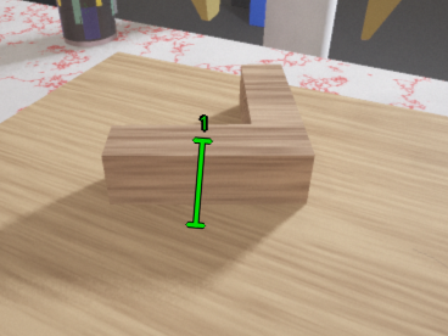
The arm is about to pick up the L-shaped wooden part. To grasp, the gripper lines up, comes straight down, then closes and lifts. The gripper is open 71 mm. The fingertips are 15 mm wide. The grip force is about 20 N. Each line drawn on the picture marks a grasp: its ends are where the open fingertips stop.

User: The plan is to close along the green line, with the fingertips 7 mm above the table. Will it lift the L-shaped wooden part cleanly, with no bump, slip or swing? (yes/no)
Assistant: yes
